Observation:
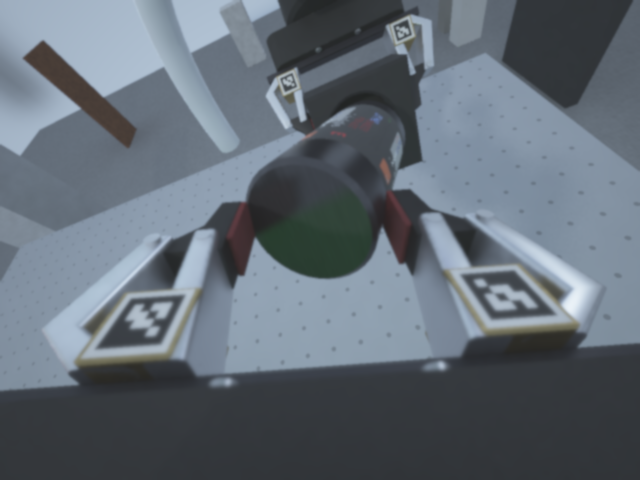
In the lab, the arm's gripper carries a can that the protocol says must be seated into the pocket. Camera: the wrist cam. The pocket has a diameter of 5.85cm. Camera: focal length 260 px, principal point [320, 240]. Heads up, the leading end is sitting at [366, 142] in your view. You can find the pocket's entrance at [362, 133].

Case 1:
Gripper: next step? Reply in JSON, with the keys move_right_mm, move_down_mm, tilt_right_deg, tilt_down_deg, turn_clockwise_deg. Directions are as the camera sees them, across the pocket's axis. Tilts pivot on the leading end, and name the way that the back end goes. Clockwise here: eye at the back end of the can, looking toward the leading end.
{"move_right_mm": 3.5, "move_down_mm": 2.1, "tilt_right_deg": 22, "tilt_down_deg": -1, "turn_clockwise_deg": 0}
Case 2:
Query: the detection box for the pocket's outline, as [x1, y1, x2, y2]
[327, 93, 398, 167]
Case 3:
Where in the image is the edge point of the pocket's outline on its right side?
[397, 133]
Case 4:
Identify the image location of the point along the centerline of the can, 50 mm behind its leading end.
[349, 166]
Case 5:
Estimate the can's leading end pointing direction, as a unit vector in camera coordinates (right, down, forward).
[0.33, -0.56, 0.76]
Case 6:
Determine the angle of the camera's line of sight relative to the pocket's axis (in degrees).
18°
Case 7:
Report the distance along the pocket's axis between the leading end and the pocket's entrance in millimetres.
Can't tell exactly from this far: probably 23 to 48 mm. A closer look would help.
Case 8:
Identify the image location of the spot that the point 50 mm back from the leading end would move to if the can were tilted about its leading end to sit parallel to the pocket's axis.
[383, 166]
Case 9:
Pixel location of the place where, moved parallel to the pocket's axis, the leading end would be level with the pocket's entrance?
[358, 130]
